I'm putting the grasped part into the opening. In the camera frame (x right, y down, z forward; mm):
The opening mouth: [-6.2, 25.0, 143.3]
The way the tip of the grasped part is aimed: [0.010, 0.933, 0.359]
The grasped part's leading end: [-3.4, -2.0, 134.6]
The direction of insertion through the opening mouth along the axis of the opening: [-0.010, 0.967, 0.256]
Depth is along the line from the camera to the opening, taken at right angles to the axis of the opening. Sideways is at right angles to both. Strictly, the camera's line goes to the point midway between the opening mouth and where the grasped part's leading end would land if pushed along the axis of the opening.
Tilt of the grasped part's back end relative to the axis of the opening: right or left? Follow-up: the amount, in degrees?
1.3 deg left

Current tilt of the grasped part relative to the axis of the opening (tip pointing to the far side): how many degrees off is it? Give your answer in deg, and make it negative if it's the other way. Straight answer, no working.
6.1

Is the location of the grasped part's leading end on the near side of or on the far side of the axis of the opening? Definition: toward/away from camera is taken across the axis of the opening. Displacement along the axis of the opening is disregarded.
Near side

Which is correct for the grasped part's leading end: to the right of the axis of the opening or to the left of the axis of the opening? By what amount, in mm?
2.5 mm right
